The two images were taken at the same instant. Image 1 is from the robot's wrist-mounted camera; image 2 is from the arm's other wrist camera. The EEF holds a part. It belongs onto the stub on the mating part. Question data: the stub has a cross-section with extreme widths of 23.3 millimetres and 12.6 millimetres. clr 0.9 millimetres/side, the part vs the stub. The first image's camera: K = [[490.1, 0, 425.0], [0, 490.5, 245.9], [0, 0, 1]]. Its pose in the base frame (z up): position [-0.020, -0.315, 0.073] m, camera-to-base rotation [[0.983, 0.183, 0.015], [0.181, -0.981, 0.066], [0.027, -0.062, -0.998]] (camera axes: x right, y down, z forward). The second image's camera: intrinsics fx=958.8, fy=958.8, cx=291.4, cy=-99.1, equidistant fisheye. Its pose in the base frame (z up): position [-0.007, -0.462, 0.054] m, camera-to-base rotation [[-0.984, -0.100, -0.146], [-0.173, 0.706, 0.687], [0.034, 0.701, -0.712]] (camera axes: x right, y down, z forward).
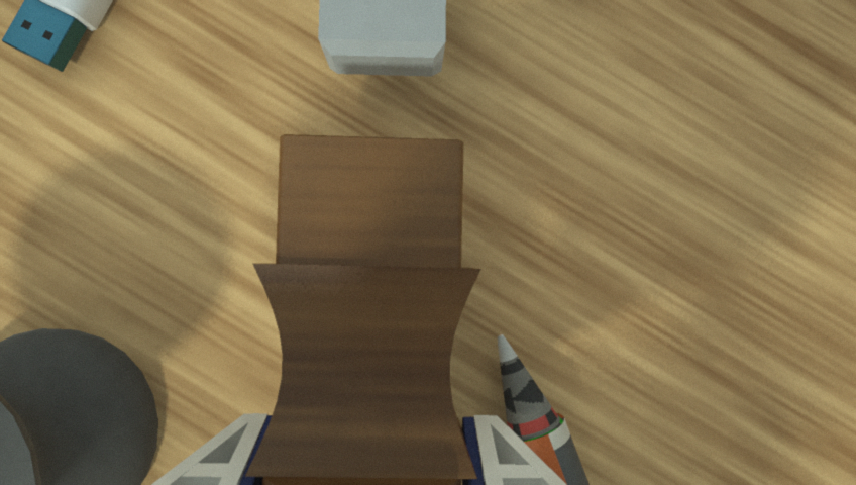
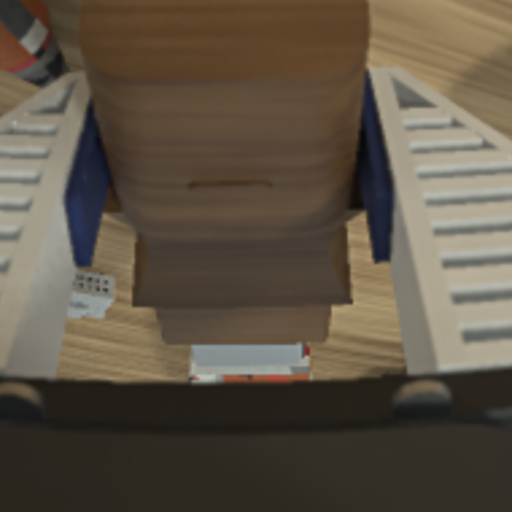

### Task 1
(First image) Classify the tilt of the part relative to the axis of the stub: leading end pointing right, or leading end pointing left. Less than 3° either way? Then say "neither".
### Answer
neither
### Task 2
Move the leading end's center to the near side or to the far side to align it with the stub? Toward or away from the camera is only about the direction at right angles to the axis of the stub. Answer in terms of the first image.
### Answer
Far side
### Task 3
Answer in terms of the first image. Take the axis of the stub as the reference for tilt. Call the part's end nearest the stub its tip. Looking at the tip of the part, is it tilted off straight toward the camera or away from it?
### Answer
Toward
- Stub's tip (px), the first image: (383,66)
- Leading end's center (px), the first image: (376,150)
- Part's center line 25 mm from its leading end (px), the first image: (372,289)
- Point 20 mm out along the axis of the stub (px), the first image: (381,166)
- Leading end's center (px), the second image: (244,298)
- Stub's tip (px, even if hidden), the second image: (244,301)
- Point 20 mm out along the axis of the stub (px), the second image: (240,263)
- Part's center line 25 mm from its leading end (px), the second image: (240,238)
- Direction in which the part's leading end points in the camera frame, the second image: [-0.01, 0.73, 0.68]
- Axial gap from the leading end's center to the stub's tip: 18 mm
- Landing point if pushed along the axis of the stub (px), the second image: (248,331)
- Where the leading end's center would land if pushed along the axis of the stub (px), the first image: (378,50)
